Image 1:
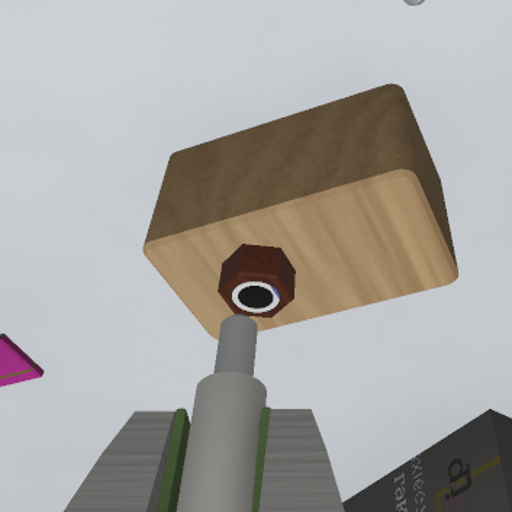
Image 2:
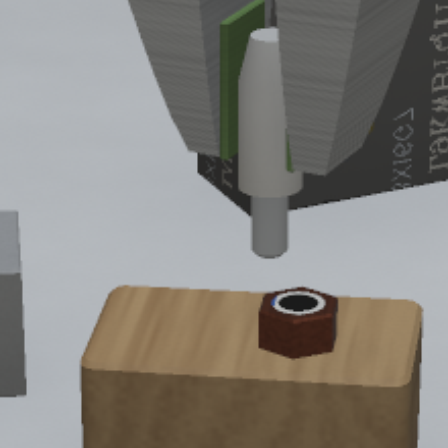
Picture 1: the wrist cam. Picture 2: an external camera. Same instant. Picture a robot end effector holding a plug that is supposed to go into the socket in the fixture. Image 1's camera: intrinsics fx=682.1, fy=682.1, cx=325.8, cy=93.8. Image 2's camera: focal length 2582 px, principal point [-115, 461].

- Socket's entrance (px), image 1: [255, 297]
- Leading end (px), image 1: [239, 321]
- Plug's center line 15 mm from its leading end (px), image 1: [228, 420]
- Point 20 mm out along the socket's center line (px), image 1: [243, 406]
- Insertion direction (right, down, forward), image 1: [0.01, -0.58, 0.82]
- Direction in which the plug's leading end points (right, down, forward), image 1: [0.00, -0.59, 0.80]
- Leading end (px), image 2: [269, 253]
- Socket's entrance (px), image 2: [298, 303]
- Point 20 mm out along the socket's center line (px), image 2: [300, 184]
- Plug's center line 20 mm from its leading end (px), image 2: [270, 129]
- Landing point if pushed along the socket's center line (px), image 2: [268, 329]
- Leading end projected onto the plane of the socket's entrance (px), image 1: [248, 256]

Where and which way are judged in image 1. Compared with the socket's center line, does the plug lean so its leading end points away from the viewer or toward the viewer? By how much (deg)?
1° toward

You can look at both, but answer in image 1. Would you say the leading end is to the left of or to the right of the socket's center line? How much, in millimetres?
2.1 mm left

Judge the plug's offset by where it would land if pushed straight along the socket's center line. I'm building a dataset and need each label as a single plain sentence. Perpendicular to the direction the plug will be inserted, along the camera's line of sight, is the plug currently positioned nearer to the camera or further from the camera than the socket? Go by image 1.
It is positioned nearer to the camera.

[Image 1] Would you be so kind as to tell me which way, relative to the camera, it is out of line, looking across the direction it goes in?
Toward the camera

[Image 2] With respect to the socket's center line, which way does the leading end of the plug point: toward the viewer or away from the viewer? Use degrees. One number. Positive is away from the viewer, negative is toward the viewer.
-1
